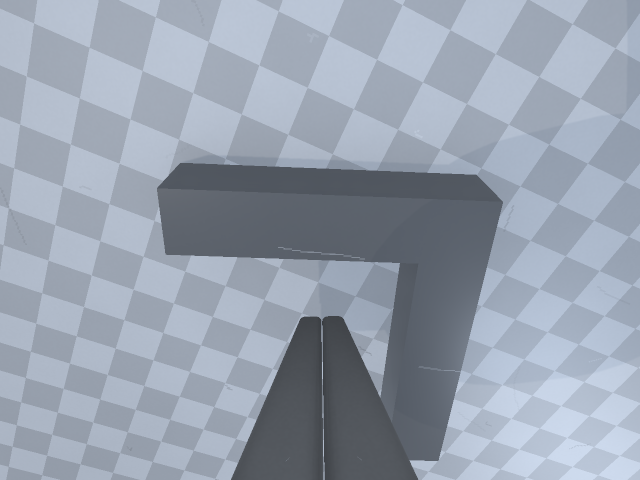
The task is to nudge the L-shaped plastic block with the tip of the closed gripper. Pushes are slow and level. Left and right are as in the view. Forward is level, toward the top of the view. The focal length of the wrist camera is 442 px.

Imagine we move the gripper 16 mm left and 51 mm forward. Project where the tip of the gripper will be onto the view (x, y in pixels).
[253, 160]

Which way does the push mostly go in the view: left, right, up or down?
up

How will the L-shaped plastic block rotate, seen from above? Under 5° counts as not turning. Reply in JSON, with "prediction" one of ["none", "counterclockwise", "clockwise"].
{"prediction": "clockwise"}

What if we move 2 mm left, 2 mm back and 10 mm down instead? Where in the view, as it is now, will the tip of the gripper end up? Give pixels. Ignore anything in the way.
[316, 322]

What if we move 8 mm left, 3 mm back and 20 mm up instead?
[290, 403]
